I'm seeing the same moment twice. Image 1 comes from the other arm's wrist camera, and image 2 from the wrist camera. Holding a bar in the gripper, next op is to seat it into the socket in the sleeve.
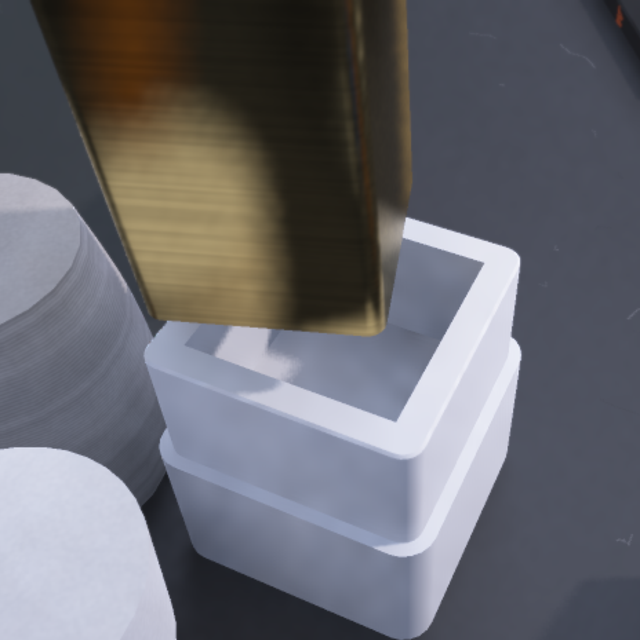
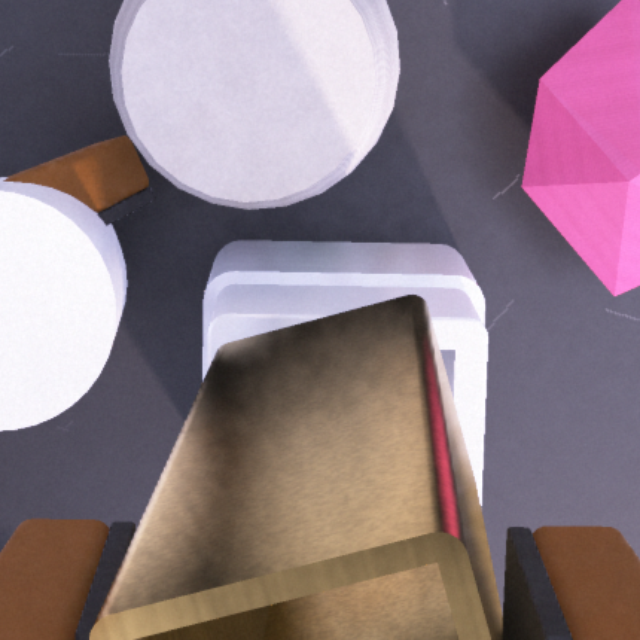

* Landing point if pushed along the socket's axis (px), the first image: (293, 288)
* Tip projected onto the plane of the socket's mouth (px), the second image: (344, 403)
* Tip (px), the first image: (287, 240)
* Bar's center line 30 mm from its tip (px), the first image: (250, 42)
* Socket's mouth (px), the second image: (345, 451)

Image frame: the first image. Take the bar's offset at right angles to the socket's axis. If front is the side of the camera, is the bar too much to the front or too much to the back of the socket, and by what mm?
Too much to the back, 3 mm.

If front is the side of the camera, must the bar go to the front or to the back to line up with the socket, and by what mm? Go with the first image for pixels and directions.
To the front, 3 mm.

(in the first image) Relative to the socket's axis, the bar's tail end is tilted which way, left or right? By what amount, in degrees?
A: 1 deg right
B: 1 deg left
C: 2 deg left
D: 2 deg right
C

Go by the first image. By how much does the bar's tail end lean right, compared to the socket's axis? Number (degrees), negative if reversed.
-2
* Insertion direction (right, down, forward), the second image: [-0.03, -0.17, 0.98]
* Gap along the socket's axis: 9 mm

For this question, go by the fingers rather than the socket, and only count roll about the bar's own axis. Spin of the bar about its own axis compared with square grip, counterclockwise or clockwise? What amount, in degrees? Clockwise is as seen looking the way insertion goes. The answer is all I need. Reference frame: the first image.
Counterclockwise, 17 deg
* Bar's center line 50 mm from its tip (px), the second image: (336, 556)
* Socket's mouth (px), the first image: (340, 302)
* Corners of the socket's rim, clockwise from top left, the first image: (295, 204), (484, 262), (396, 422), (183, 345)

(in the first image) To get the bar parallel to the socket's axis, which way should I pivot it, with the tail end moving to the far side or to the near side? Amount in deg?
Far side, 2 deg

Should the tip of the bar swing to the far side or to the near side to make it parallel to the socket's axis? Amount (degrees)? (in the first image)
Near side, 2 deg
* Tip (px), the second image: (346, 422)
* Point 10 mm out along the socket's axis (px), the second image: (347, 474)
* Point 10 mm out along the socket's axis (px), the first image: (336, 249)

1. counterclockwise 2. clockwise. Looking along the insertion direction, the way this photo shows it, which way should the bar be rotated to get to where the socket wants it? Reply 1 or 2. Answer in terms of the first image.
2

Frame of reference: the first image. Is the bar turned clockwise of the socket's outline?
No.

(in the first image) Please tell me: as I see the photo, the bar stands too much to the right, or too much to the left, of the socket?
Too much to the left

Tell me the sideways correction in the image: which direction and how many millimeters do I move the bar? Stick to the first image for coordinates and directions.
Right, 6 mm

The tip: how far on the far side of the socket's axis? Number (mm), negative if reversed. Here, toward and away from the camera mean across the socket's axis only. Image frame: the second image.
-7

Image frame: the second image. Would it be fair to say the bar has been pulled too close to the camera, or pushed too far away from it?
pulled
